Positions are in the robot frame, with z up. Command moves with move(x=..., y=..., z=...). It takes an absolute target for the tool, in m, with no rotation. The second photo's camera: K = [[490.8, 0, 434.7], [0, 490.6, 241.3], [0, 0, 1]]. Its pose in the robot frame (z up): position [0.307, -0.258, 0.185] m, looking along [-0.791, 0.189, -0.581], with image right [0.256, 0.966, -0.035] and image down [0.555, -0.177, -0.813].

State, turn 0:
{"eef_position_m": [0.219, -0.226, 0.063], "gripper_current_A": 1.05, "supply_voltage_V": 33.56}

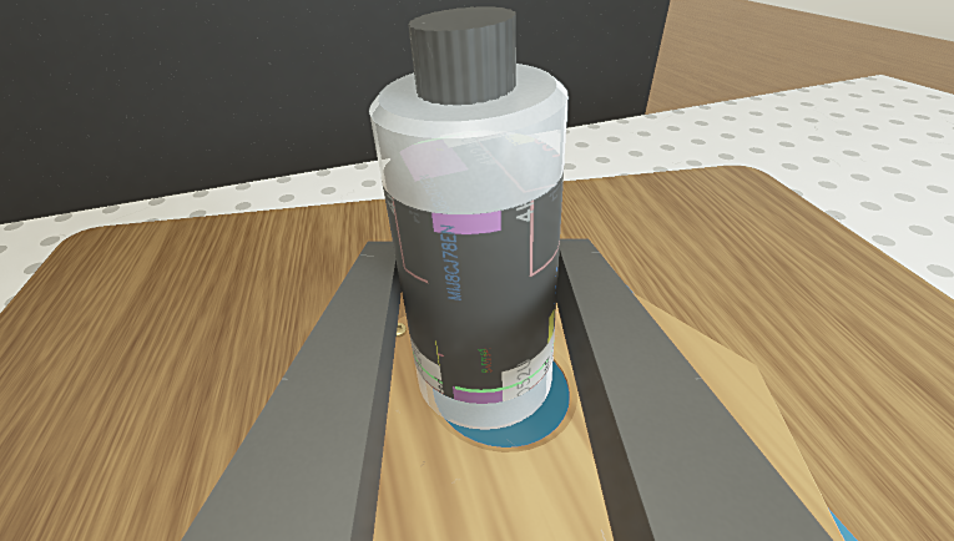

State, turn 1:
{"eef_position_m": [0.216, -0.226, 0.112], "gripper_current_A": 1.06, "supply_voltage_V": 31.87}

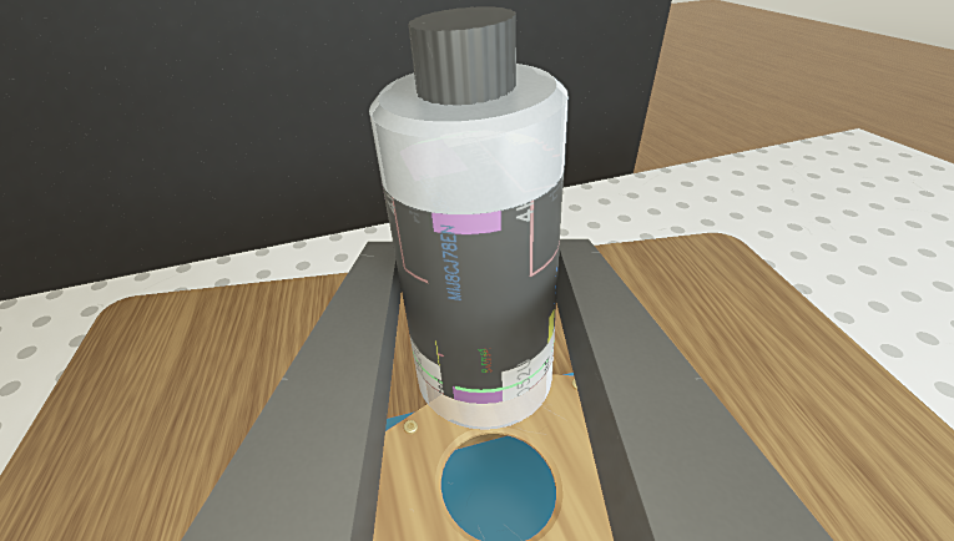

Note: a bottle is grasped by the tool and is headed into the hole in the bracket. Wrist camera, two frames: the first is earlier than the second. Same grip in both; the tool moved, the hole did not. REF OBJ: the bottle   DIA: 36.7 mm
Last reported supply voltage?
31.87 V

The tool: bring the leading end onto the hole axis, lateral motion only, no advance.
move(x=0.218, y=-0.220, z=0.112)
